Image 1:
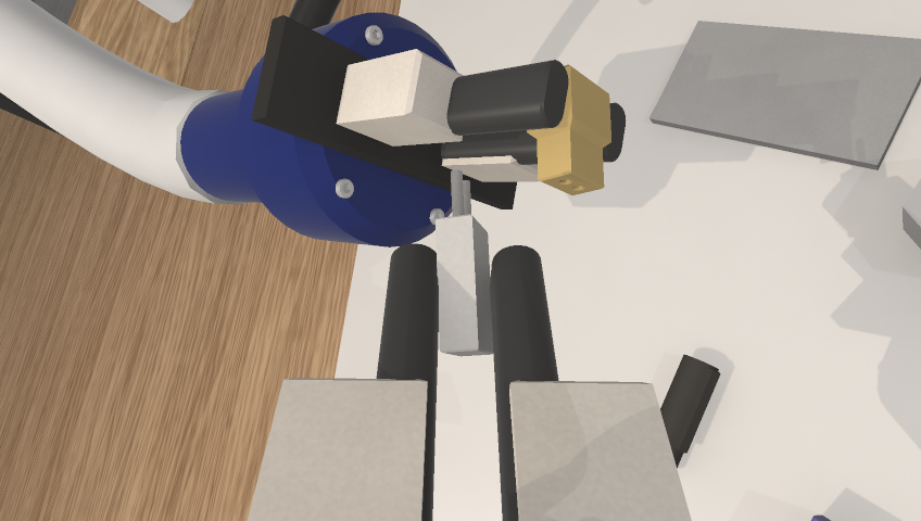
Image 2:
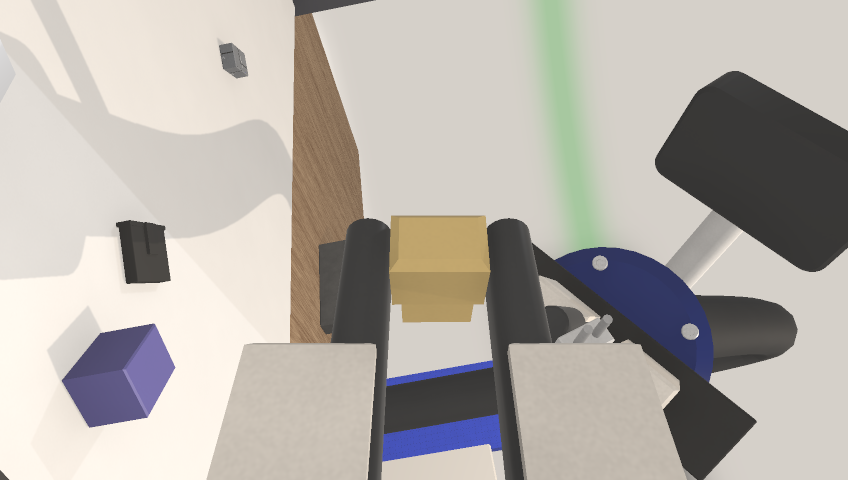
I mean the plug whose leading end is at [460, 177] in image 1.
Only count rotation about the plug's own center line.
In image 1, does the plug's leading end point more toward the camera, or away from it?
away

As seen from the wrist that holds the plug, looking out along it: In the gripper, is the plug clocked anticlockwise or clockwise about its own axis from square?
anticlockwise

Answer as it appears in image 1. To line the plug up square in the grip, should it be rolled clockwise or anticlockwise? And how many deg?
17° clockwise

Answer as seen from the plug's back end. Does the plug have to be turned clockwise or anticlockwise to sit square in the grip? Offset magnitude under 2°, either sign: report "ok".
clockwise

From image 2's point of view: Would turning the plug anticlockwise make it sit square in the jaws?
yes
